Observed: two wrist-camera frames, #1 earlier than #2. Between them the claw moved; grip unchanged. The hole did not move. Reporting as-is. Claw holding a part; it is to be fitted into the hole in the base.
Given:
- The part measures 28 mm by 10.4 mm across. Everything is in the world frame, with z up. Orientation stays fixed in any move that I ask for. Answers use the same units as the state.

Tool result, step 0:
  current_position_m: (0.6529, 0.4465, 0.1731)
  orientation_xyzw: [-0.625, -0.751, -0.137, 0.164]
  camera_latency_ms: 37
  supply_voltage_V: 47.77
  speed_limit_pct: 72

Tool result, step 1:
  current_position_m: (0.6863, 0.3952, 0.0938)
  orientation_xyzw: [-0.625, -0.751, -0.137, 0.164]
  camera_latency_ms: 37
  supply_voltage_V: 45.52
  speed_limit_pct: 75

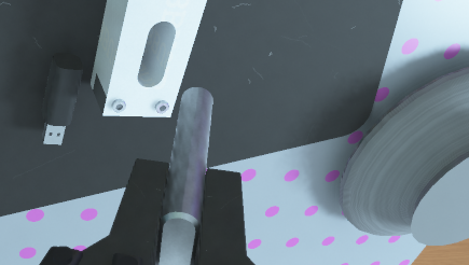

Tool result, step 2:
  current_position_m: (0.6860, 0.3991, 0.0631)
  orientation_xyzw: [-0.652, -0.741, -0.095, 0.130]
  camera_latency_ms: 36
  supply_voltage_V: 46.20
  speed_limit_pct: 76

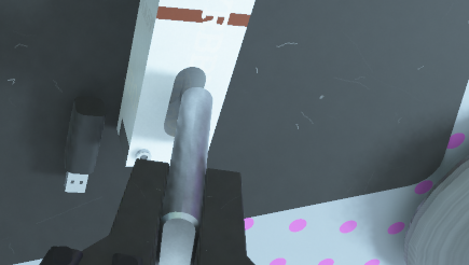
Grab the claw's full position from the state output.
(0.6860, 0.3991, 0.0631)

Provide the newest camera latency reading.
36 ms

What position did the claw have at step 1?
(0.6863, 0.3952, 0.0938)

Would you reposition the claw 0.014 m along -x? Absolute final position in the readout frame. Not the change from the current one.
(0.6720, 0.3991, 0.0631)
